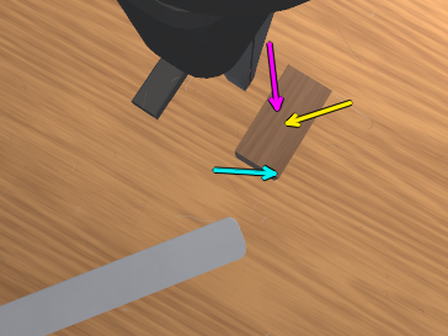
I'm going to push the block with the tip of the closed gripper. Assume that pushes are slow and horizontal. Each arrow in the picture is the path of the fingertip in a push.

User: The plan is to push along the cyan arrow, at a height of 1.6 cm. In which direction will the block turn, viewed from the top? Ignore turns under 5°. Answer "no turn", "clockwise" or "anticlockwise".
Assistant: anticlockwise
